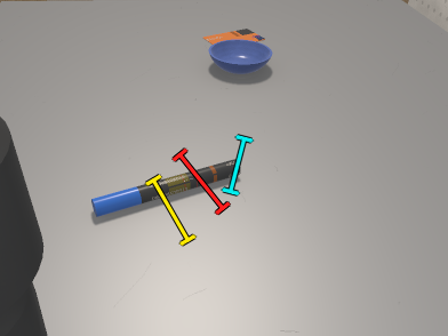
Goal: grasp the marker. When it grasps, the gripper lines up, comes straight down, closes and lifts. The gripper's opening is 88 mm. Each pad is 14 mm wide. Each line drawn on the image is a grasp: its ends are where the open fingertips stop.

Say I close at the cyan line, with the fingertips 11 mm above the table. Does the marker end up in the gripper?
No.
